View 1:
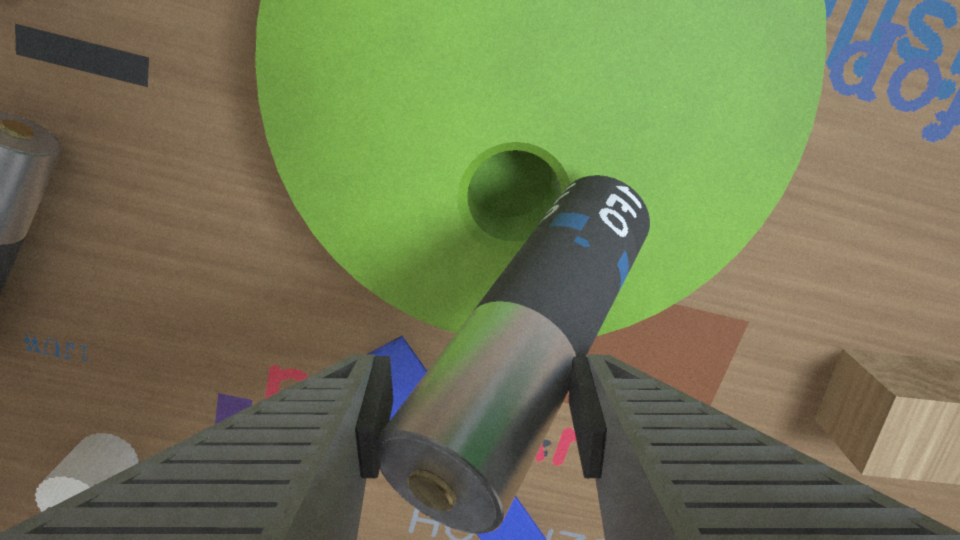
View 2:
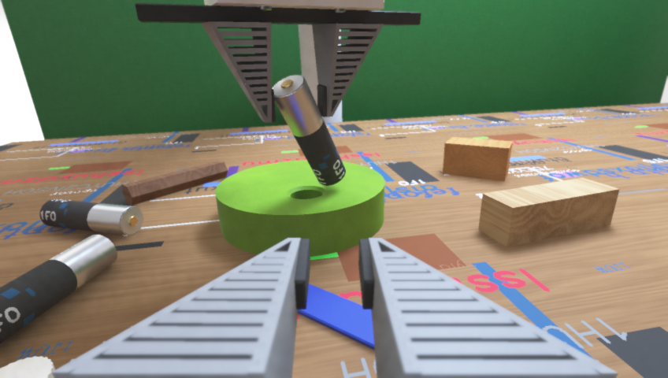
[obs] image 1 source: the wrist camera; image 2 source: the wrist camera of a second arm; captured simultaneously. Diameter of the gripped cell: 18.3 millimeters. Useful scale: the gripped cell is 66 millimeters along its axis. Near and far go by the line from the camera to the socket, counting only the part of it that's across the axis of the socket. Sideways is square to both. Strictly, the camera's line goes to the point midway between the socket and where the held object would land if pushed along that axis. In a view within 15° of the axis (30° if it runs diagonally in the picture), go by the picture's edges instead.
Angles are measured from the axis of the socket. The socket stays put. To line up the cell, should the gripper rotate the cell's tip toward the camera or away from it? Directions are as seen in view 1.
Rotate the tip 4° away from the camera.
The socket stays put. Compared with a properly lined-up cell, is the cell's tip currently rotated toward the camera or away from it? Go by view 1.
The tip is rotated 4° toward the camera.
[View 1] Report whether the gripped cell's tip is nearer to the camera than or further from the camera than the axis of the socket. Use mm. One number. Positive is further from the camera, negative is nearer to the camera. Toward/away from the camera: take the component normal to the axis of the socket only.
+7.9
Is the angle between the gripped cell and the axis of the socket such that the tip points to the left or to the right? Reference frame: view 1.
right
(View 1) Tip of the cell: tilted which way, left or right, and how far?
32° to the right
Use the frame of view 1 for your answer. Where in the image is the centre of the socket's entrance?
[514, 199]
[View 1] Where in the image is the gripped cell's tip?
[603, 216]
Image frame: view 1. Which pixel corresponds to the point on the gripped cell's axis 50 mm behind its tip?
[489, 398]
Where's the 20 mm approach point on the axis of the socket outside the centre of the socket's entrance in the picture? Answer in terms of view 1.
[520, 229]
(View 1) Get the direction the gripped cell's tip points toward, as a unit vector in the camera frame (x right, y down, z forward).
[0.46, -0.57, 0.69]
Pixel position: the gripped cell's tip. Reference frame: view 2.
[331, 174]
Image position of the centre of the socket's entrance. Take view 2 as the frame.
[306, 192]
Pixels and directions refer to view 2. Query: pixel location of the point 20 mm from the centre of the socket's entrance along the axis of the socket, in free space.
[304, 160]
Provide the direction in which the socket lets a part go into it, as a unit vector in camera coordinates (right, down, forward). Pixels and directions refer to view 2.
[0.03, 0.94, 0.34]
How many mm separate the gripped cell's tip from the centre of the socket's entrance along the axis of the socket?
8.6 mm
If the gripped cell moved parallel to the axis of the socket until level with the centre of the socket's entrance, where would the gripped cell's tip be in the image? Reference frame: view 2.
[332, 188]
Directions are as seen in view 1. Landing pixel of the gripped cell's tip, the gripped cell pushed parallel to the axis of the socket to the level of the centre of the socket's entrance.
[595, 204]
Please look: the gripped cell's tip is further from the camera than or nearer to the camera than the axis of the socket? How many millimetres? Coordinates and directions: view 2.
further, 5.2 mm
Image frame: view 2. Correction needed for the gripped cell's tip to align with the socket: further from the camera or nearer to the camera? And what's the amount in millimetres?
nearer, 5.2 mm
